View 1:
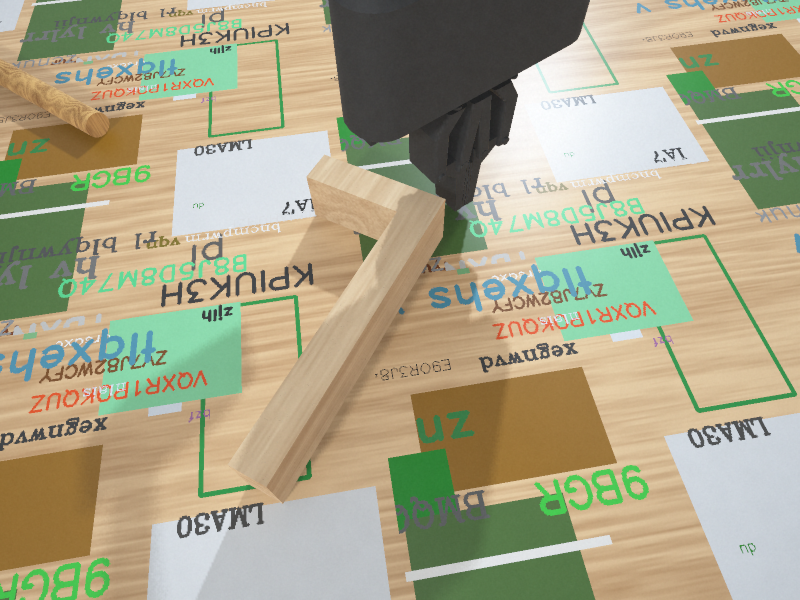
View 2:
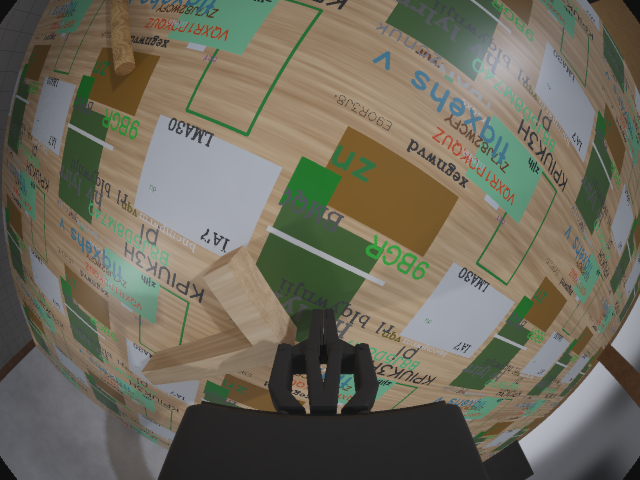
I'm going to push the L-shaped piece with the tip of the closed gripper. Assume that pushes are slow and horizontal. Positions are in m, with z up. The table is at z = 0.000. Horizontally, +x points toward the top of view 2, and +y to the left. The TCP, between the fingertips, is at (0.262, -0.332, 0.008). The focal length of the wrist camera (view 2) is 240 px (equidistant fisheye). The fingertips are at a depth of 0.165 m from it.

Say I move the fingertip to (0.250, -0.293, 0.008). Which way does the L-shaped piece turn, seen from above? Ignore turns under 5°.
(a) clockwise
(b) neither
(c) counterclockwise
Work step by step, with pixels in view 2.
The push goes from (323, 319) to (271, 330).
In view 2, it goes mostly left.
The center of mass is at (213, 345). Projected to the push's height, it's at (216, 338).
The push's line passes through the center of mass.
Pushing left, through the center of mass, slides it with almost no turn.
Answer: b
